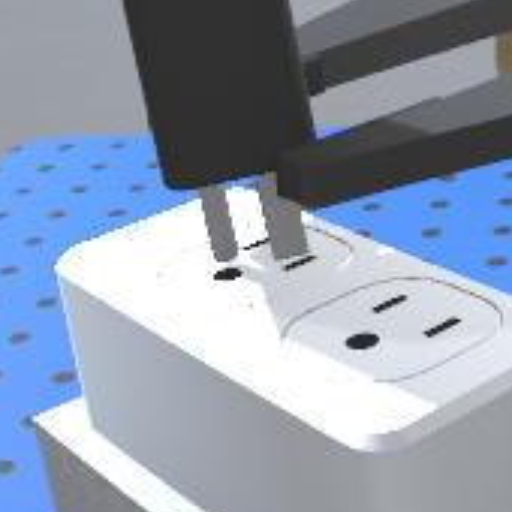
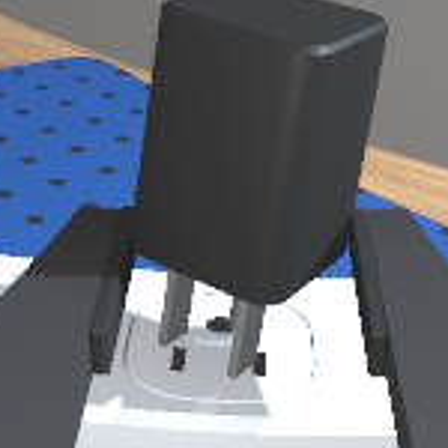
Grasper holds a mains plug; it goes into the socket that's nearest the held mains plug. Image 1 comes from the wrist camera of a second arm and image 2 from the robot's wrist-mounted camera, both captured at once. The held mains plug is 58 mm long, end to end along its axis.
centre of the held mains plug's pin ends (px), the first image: x=259, y=251
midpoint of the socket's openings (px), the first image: x=254, y=263
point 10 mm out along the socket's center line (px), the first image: x=246, y=211
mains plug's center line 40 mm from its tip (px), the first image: x=212, y=33
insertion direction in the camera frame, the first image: [0.09, 0.95, 0.30]
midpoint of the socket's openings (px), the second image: x=220, y=344
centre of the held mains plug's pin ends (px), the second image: x=223, y=342
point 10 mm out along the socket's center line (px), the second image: x=222, y=294
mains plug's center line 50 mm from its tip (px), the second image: x=270, y=60
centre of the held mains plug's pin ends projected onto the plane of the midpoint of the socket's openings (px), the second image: x=222, y=349
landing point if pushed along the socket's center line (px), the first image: x=260, y=259

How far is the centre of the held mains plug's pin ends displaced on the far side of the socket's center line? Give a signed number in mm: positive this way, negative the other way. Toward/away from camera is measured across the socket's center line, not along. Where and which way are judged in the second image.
-1.7

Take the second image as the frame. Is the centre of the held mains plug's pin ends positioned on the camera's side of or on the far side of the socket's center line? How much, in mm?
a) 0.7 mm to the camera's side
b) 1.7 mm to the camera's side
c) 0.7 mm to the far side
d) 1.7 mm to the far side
b

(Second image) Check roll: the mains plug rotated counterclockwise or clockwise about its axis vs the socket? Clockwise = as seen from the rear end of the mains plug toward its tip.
clockwise

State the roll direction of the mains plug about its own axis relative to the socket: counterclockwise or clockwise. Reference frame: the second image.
clockwise

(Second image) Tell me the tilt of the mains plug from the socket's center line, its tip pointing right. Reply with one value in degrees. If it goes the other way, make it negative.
-6

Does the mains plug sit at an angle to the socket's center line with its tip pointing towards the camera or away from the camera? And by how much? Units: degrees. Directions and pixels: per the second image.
towards, 1°
